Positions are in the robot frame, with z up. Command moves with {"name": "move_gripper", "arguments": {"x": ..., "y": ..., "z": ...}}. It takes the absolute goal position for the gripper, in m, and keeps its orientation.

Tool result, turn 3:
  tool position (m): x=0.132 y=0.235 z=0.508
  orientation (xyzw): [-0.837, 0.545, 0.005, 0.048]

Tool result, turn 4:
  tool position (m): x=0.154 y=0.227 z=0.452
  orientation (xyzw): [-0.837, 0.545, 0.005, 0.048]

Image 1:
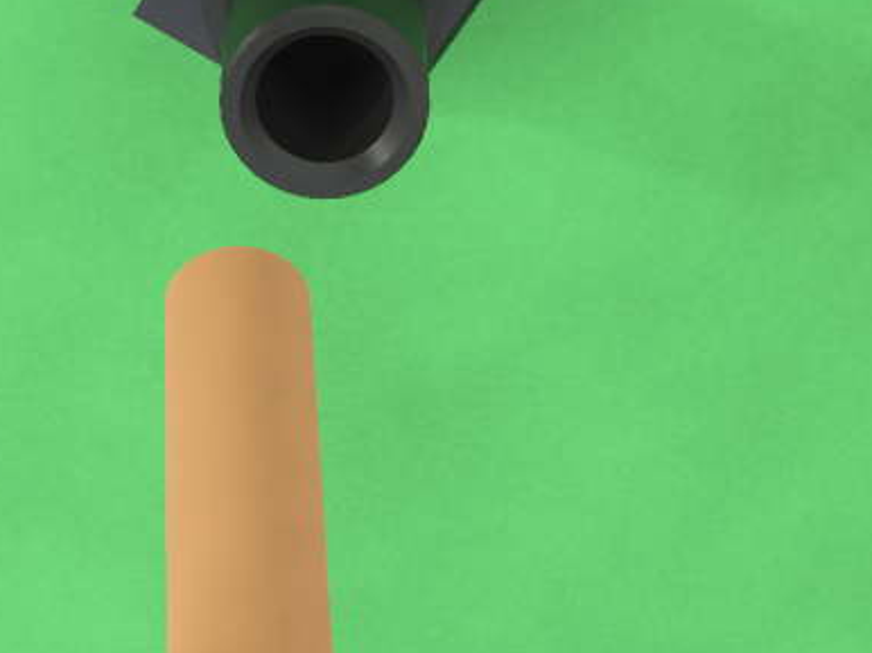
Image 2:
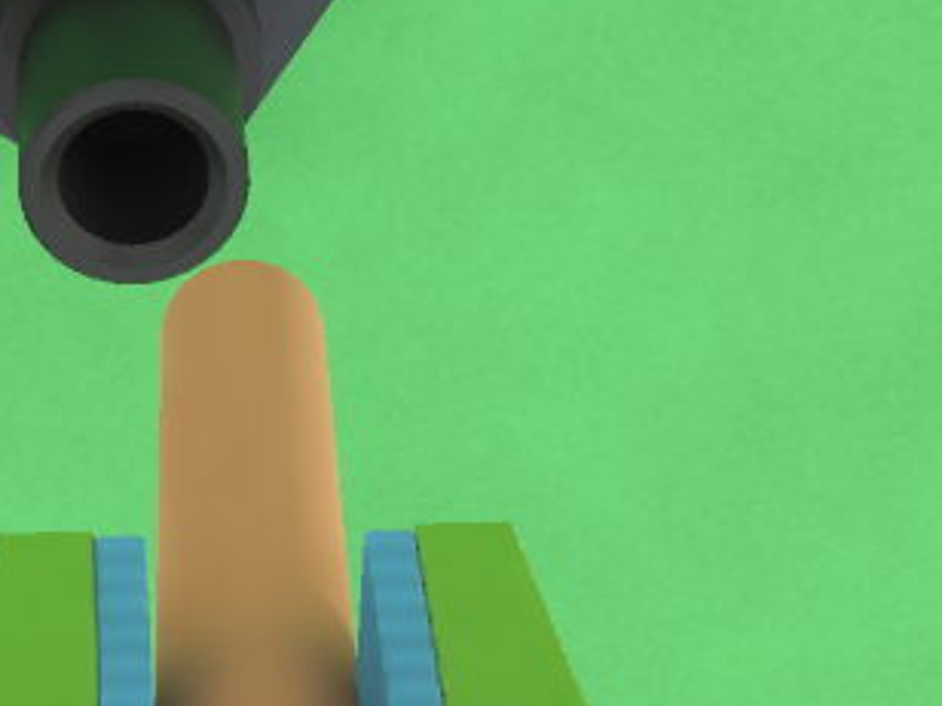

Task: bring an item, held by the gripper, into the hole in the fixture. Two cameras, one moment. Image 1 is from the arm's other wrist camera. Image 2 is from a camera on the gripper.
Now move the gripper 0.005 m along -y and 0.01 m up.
{"name": "move_gripper", "arguments": {"x": 0.154, "y": 0.222, "z": 0.462}}
